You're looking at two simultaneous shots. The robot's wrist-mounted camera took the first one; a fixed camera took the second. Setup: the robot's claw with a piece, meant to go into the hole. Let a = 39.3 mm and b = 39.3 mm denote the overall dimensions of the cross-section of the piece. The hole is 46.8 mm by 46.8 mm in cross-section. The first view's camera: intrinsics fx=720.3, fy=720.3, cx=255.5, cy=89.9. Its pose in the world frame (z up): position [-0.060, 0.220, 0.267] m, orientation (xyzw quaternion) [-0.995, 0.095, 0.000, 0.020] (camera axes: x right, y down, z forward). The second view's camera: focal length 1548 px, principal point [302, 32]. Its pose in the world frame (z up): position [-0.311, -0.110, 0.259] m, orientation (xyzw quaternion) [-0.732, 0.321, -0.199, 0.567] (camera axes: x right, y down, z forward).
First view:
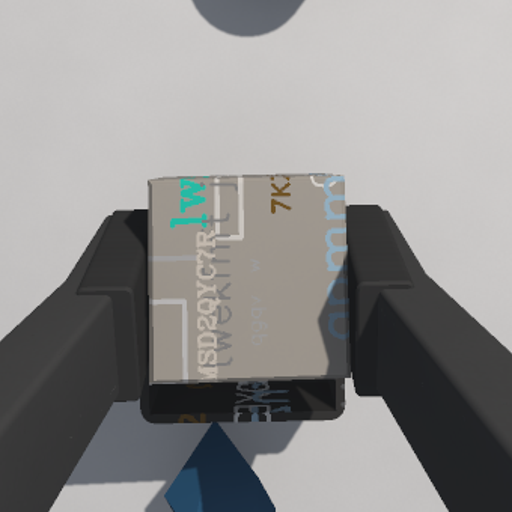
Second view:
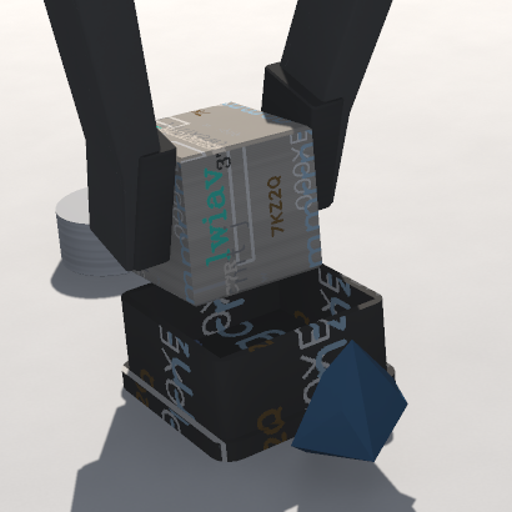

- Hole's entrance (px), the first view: [240, 318]
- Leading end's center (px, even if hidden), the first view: [245, 254]
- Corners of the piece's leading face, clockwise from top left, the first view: [169, 180], [317, 177], [322, 328], [171, 333]
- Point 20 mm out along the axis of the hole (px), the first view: [238, 342]
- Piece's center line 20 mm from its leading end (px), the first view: [246, 265]
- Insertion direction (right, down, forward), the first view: [0.00, 0.04, 1.00]
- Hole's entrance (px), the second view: [249, 296]
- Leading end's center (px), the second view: [221, 268]
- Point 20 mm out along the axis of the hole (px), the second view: [243, 225]
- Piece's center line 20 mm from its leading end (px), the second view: [214, 197]
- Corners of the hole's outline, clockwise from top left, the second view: [127, 294], [274, 243], [375, 298], [220, 358]
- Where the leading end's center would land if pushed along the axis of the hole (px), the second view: [221, 275]
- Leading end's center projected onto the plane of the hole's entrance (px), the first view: [245, 252]
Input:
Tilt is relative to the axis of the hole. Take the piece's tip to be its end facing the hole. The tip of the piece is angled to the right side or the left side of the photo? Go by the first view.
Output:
It is angled to the left side.
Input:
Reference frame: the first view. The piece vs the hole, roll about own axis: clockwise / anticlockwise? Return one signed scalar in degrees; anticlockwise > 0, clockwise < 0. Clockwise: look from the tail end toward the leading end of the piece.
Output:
0
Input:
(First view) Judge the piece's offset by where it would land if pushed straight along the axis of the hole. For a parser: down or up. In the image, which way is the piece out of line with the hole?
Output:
up
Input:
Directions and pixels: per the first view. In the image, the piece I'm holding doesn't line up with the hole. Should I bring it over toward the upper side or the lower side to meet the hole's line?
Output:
lower
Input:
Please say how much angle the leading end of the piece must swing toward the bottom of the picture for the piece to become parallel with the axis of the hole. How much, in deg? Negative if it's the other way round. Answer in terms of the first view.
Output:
-4
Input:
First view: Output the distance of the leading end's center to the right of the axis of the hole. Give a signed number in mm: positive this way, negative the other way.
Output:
1
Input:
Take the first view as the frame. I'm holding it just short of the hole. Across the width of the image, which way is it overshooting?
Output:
To the right.
